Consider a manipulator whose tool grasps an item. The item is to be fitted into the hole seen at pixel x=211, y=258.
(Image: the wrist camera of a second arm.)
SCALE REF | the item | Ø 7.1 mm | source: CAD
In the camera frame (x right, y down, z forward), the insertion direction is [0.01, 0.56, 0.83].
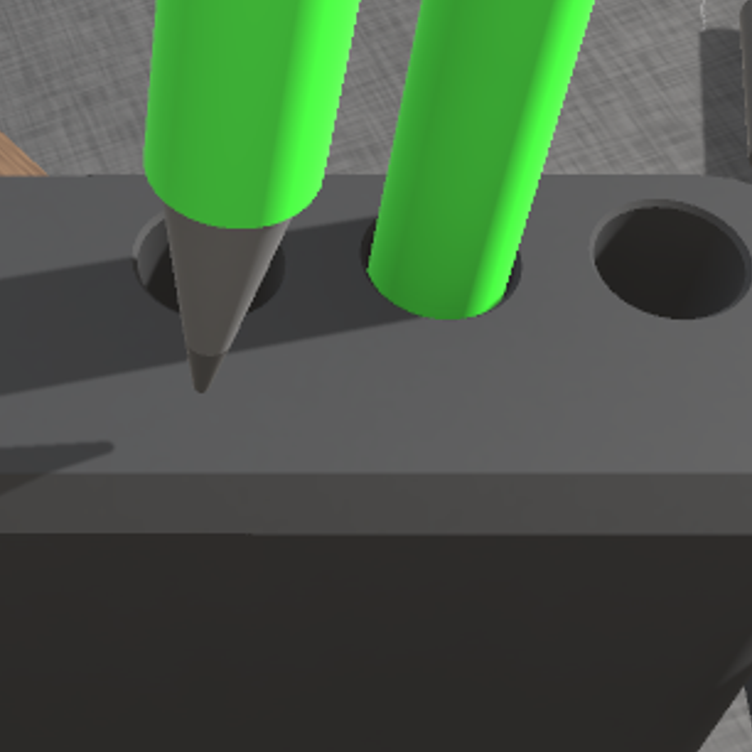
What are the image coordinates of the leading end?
(201, 386)
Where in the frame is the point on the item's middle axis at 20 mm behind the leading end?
(249, 47)
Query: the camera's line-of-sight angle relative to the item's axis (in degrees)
39°
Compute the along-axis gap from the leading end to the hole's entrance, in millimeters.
3.4 mm
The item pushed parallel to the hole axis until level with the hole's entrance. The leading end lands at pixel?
(197, 429)
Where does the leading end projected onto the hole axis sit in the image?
(215, 213)
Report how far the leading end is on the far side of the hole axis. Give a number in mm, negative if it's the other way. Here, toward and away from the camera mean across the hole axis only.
-10.9
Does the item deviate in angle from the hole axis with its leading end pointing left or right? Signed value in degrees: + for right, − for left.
-2
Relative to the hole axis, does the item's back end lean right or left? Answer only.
Right
